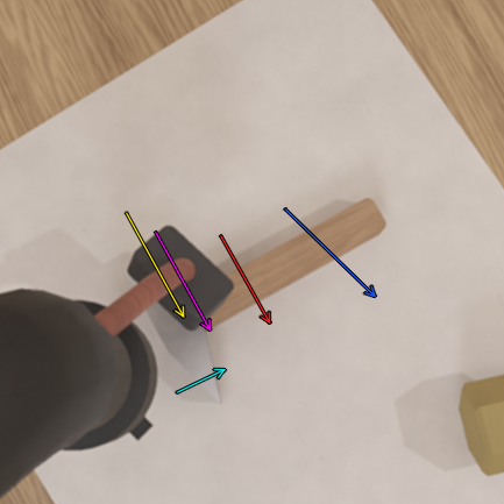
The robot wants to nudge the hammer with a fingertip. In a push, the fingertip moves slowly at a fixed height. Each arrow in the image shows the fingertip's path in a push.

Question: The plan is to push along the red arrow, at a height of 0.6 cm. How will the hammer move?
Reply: It slides, and turns clockwise by about 40° (seen from above).
